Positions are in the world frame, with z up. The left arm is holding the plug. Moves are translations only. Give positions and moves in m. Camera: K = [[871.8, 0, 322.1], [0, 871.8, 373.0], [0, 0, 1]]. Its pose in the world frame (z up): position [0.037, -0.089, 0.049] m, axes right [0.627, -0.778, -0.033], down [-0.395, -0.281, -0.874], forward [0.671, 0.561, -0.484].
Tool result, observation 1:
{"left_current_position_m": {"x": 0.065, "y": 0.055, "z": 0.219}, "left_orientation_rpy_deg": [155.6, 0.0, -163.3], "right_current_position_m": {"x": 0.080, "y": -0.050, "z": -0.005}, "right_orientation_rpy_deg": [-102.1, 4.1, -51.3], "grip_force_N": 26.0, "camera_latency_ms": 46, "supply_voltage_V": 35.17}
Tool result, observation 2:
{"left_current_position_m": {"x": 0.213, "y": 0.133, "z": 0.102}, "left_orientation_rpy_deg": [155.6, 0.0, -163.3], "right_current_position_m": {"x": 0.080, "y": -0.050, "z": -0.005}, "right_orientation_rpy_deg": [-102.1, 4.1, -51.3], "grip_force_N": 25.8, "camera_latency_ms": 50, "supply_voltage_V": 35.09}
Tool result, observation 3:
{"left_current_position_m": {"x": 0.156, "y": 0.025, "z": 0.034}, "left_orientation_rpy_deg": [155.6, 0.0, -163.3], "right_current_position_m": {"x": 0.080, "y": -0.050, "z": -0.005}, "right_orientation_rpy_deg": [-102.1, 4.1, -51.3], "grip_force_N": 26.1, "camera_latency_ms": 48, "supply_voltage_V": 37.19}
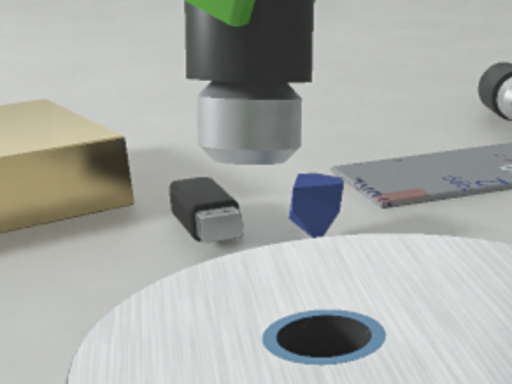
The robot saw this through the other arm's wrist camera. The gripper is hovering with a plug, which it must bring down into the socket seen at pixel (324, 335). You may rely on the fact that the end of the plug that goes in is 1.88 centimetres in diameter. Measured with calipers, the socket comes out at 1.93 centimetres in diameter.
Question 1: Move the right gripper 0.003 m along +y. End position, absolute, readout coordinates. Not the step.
{"x": 0.080, "y": -0.047, "z": -0.005}
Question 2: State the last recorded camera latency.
48 ms
